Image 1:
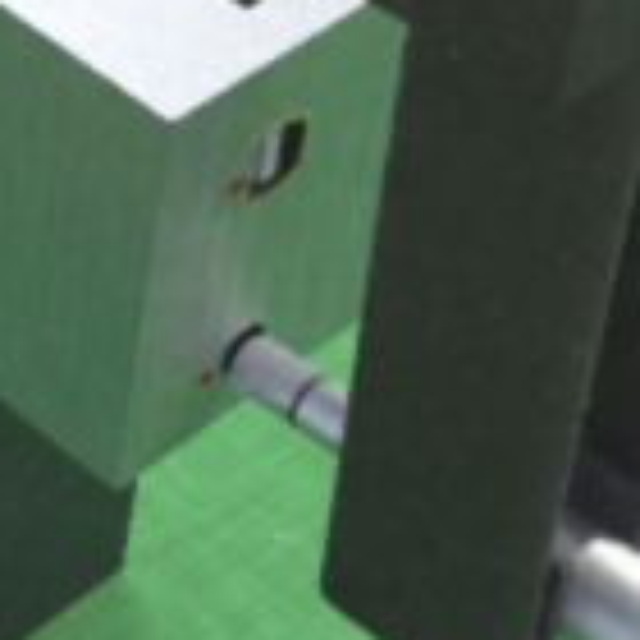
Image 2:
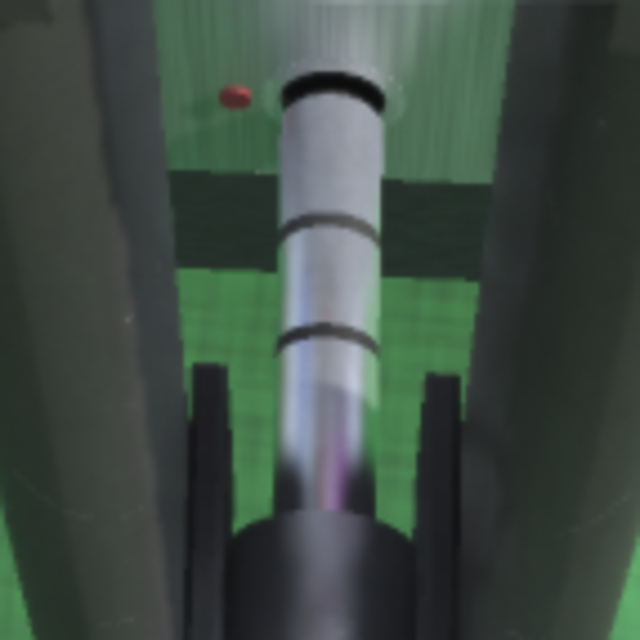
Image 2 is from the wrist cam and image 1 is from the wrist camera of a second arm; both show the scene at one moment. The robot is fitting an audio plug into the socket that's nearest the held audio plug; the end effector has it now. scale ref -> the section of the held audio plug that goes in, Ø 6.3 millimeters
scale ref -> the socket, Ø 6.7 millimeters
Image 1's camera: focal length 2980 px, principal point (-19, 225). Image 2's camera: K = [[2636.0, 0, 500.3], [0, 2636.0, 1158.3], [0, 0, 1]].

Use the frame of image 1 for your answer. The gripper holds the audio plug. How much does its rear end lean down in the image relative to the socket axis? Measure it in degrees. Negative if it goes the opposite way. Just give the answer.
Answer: -2.1

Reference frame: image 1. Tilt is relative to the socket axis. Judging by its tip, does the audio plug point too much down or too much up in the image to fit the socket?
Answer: down

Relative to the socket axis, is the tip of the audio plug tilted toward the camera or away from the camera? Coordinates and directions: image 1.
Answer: away

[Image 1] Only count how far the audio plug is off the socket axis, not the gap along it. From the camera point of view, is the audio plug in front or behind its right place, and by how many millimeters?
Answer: Behind, 0.6 mm

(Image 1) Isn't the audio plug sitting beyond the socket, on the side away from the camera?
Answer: Yes
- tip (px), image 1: (243, 357)
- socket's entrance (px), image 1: (242, 349)
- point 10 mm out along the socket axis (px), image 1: (313, 401)
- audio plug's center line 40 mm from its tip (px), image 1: (545, 561)
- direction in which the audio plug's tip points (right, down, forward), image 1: [-0.70, -0.48, 0.53]
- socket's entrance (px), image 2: (333, 100)
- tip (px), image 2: (332, 111)
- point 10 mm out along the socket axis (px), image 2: (330, 248)
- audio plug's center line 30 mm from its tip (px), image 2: (323, 552)
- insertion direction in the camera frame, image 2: [0.01, -0.99, 0.16]
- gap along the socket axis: 0.3 mm
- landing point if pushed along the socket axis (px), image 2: (332, 107)
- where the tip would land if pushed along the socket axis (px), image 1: (241, 355)

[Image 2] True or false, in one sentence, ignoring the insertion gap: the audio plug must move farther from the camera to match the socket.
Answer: False, it must not move farther from the camera.

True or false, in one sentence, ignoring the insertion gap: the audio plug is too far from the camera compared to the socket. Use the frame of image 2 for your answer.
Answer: True, it is too far from the camera.

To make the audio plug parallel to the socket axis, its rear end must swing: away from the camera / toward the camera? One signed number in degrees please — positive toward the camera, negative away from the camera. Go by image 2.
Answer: -3.3

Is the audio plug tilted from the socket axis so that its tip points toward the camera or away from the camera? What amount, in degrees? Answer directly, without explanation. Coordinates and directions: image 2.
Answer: away, 3.3 deg
